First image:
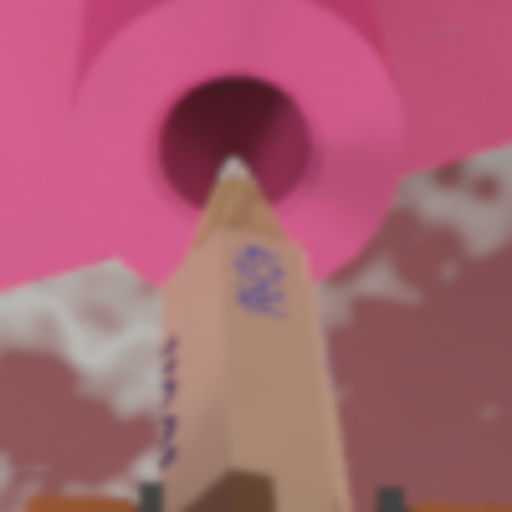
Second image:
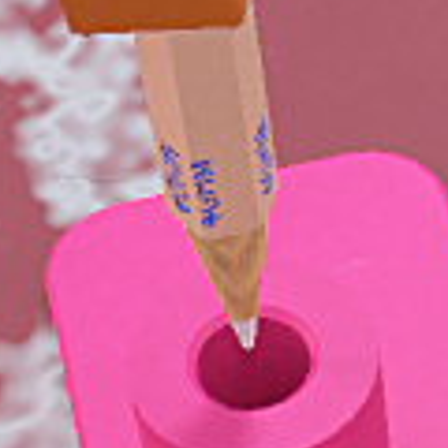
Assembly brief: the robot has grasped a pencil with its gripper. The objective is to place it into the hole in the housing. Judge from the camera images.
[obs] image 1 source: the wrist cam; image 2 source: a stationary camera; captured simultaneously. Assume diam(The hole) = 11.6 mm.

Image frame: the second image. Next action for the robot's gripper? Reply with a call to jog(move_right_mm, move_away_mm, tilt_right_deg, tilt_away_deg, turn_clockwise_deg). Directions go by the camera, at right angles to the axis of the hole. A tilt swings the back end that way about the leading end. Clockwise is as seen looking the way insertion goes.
jog(0.2, -0.2, 0, 0, 0)

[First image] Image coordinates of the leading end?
[233, 165]

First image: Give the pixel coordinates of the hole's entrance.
[234, 151]

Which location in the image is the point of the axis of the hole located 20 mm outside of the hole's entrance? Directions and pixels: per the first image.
[242, 266]

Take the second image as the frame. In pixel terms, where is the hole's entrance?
[252, 357]

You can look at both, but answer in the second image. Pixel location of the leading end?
[248, 344]

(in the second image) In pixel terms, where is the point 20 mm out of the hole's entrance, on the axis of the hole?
[230, 229]

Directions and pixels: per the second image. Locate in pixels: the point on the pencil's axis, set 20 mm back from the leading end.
[226, 214]

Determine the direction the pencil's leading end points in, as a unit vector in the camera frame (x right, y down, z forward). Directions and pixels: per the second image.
[0.06, 0.60, 0.80]

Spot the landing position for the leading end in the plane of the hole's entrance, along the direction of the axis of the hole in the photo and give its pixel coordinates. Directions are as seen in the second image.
[250, 356]

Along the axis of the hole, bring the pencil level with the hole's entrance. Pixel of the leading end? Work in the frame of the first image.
[233, 154]
